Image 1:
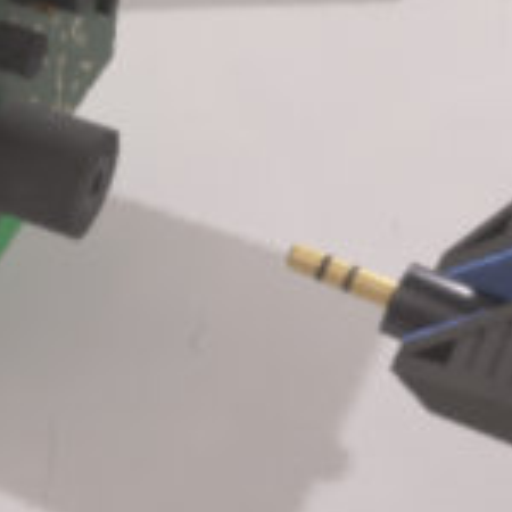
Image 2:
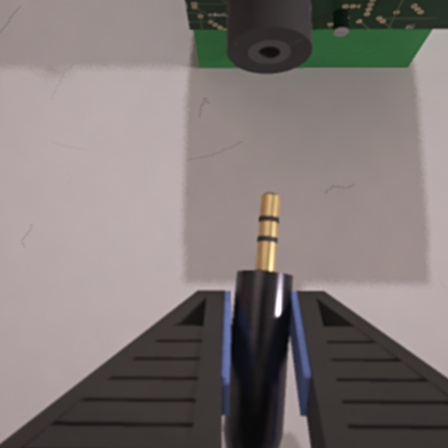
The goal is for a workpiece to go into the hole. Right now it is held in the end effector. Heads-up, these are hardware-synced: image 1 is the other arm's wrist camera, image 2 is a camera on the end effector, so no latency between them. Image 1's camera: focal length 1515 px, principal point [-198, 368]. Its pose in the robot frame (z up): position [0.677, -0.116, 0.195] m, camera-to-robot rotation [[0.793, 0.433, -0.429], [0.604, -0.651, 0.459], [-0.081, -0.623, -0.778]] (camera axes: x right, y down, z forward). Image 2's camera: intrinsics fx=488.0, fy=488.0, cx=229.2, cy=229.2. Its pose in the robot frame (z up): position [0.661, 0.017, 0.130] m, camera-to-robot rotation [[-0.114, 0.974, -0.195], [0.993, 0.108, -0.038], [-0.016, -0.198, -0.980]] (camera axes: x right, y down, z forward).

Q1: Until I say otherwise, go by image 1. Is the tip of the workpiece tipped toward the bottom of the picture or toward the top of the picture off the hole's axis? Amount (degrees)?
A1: up, 4 degrees

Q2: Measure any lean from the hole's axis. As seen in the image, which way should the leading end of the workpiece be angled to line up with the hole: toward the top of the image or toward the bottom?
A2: bottom

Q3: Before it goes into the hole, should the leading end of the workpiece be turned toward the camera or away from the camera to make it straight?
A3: toward

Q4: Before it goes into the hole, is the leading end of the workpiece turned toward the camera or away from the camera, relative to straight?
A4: away
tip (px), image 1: [290, 254]
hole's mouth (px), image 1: [95, 185]
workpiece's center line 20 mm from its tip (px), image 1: [443, 317]
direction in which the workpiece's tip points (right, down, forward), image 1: [-0.81, -0.42, 0.42]
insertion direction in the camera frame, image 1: [-0.85, -0.36, 0.38]
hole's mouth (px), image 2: [269, 52]
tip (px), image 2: [270, 194]
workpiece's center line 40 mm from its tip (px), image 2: [252, 437]
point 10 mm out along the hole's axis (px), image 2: [269, 102]
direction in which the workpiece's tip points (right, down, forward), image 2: [0.09, -0.98, 0.19]
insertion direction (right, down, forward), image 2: [0.01, -0.98, 0.20]
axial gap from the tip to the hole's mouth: 0.0269 m
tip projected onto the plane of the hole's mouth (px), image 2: [269, 54]
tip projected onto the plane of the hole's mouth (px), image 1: [95, 188]

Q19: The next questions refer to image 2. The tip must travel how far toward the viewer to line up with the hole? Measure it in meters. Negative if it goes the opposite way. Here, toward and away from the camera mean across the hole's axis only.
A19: 0.0006
